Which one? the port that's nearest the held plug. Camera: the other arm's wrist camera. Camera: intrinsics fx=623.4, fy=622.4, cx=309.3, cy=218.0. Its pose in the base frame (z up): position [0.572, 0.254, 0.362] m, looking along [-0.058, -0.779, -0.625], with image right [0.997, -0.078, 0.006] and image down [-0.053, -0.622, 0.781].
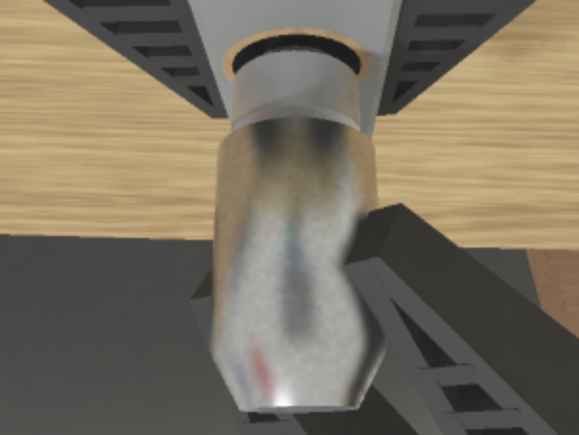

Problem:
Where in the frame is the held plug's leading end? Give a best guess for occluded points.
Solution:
(295, 71)

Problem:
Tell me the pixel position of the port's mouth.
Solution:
(296, 68)

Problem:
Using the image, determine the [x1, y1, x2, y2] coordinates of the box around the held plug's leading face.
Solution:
[251, 45, 338, 94]

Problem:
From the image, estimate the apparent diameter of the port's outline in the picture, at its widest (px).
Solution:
129 px

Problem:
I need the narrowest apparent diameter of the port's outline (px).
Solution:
62 px

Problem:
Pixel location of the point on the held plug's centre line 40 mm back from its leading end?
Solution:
(298, 339)

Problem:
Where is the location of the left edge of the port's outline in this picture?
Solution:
(232, 68)

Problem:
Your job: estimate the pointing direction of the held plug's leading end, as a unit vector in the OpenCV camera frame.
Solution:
[-0.02, -0.94, 0.34]

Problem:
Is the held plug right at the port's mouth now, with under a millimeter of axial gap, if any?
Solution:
yes

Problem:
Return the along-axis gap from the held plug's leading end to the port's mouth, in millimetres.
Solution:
1 mm

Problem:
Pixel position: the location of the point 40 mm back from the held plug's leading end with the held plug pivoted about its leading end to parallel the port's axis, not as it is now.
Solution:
(298, 342)

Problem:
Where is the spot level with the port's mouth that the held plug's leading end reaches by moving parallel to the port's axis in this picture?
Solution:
(295, 67)

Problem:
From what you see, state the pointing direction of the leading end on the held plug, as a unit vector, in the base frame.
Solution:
[0.01, 0.32, -0.95]

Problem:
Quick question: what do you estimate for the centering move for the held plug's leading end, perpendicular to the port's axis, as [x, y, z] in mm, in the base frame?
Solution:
[0.2, -0.2, -0.1]

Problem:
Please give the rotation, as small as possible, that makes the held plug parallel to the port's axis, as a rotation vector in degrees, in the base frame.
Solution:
[6, 0, 0]

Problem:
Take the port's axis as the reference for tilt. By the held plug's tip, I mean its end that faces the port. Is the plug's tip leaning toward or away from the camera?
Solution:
It's leaning away from the camera.

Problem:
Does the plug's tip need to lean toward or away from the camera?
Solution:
It needs to lean toward the camera.

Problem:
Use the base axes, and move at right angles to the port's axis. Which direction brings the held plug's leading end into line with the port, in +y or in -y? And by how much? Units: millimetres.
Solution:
0 mm
